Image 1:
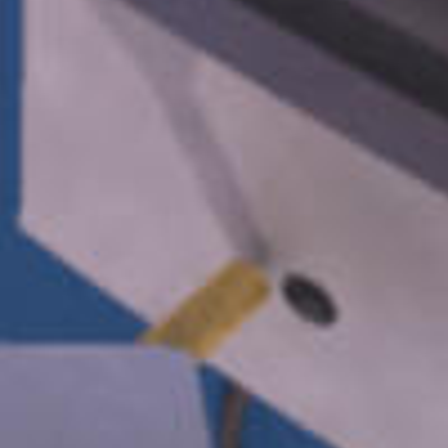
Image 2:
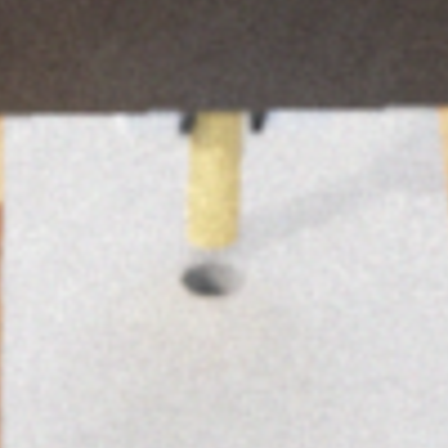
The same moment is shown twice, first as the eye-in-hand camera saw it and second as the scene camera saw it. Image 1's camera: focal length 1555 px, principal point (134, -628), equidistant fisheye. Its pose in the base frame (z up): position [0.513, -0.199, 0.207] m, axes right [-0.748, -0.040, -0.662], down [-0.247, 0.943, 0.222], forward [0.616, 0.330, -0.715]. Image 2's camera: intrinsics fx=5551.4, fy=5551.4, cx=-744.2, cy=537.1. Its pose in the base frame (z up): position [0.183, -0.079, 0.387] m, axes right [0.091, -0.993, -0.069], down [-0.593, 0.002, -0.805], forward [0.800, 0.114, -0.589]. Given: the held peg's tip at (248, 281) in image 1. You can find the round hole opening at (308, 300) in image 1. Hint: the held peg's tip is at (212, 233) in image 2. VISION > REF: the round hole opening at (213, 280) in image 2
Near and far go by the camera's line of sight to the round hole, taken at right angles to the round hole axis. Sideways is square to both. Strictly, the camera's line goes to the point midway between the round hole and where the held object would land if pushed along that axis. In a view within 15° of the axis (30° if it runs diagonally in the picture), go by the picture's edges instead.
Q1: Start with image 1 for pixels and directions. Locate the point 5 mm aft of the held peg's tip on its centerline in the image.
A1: (204, 320)
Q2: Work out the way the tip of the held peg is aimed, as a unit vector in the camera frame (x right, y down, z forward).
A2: [0.66, -0.22, 0.72]
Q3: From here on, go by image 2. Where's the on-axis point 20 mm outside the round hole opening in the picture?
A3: (221, 60)
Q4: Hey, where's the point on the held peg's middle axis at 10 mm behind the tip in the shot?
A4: (216, 125)
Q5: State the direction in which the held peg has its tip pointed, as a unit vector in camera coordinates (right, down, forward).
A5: [0.07, 0.80, 0.59]
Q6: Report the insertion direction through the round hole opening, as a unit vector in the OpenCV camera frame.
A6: [0.07, 0.80, 0.59]
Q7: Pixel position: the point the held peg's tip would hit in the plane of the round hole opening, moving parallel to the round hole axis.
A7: (212, 249)
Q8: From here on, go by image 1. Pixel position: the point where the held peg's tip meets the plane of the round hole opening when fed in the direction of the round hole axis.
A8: (260, 269)
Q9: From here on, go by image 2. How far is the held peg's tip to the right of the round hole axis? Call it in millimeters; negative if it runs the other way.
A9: -0.2
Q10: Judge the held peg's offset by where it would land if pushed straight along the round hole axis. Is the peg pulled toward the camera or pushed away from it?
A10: pushed
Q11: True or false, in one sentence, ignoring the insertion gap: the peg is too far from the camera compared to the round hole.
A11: True, it is too far from the camera.
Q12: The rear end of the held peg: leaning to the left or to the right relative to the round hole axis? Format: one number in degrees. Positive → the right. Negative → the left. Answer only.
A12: 0
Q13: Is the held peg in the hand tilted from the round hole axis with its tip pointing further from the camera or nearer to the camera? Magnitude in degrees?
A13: 0°
